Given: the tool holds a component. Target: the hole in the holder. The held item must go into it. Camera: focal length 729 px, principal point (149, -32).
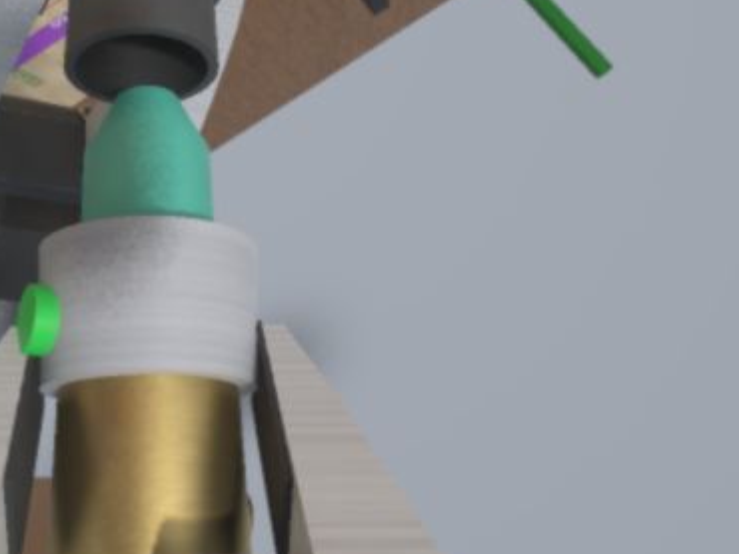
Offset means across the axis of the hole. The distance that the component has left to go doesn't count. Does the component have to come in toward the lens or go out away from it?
in
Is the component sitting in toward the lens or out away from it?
out
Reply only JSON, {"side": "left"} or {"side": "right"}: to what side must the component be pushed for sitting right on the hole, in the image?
{"side": "left"}
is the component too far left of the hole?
no
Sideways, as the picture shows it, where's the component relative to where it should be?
Too far right
